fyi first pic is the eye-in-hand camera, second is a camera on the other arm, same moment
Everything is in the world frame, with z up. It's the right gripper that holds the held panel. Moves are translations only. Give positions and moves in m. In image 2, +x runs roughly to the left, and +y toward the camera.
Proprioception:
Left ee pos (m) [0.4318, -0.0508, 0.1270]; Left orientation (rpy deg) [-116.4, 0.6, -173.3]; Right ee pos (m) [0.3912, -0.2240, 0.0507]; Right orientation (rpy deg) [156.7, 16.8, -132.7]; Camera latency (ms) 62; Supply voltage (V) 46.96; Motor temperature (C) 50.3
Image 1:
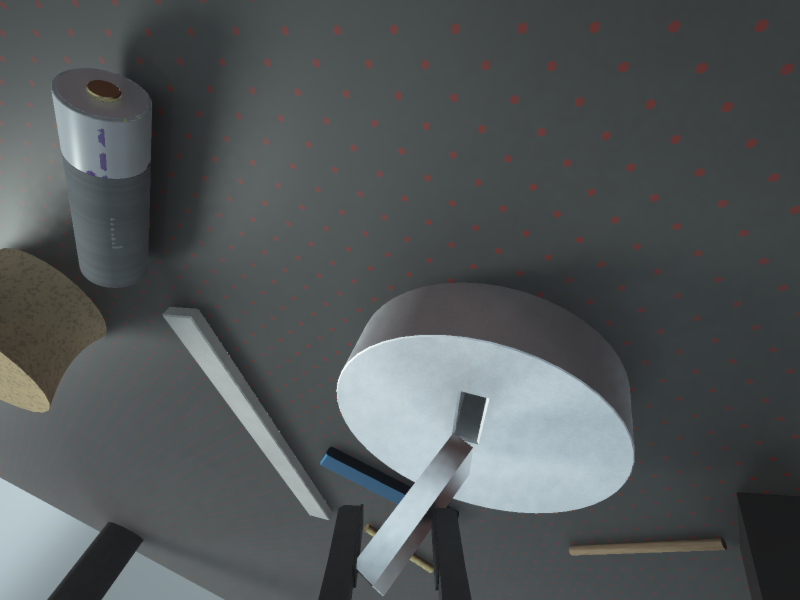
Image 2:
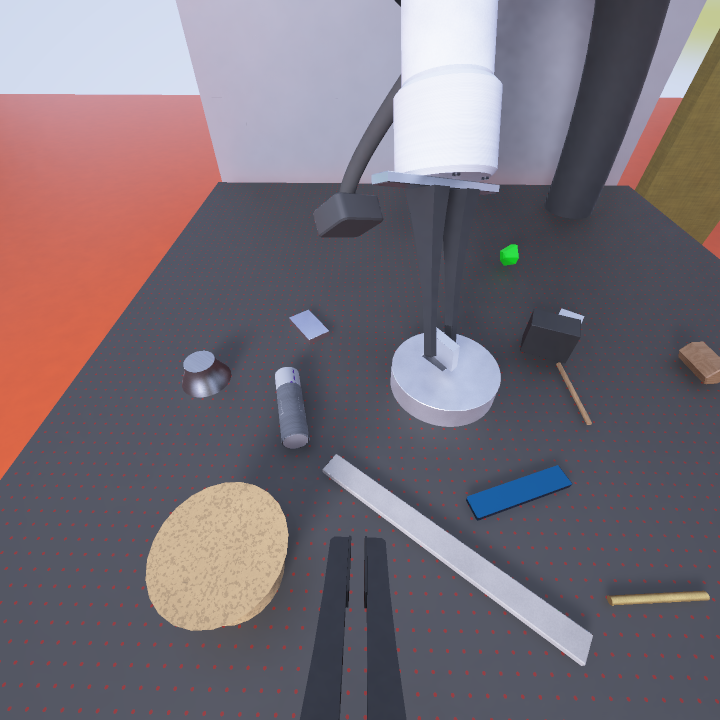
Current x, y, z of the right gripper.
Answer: [0.3912, -0.2240, 0.0507]
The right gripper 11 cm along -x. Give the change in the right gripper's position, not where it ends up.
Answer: [-0.1100, 0.0000, 0.0000]
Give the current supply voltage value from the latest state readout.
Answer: 46.96 V
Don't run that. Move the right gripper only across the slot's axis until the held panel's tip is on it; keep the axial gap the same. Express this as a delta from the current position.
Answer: [0.0064, -0.0053, 0.0000]
